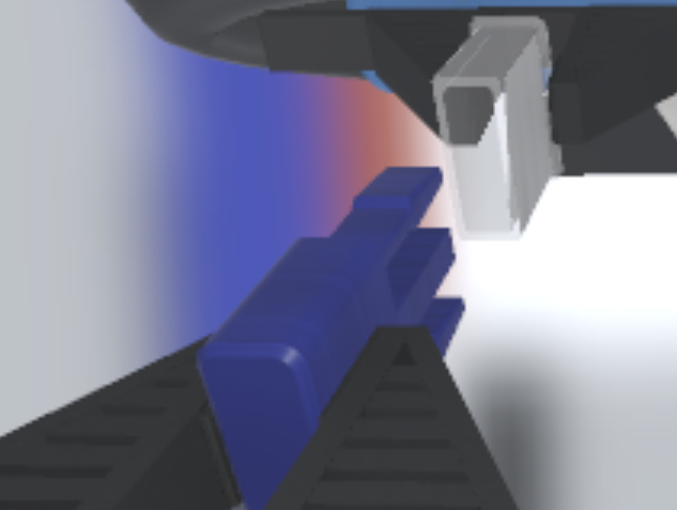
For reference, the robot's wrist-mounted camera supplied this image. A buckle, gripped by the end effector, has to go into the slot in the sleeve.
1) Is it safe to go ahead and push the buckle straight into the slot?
Yes. It's lined up and straight, so push it straight in.

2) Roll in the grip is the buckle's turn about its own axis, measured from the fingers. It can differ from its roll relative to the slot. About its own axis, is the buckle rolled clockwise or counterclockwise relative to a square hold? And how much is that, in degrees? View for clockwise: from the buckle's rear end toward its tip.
0°
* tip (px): (427, 241)
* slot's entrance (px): (478, 162)
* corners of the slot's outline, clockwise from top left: (441, 85), (492, 86), (512, 233), (465, 233)
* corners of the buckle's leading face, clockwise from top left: (385, 166), (441, 166), (465, 311), (414, 311)
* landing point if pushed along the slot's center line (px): (478, 162)
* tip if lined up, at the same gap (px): (427, 241)
